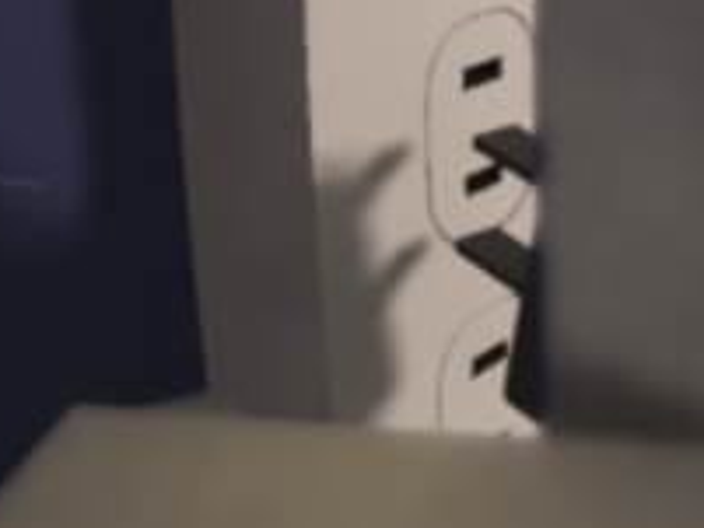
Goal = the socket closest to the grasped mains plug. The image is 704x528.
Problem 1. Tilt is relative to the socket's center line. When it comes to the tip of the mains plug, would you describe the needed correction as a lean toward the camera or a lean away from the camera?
Toward

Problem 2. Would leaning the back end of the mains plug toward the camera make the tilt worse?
Yes

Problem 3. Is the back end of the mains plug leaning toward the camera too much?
Yes

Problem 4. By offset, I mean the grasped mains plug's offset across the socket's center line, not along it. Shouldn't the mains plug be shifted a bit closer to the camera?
No

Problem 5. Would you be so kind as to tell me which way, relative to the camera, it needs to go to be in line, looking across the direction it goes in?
Away from the camera

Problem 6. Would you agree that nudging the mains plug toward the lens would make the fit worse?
Yes

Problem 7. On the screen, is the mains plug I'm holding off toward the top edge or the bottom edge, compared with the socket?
bottom

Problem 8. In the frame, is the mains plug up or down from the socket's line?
It's down from the line in the frame.

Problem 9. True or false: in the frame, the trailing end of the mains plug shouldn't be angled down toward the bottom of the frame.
True

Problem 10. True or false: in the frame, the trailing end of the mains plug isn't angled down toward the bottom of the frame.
False
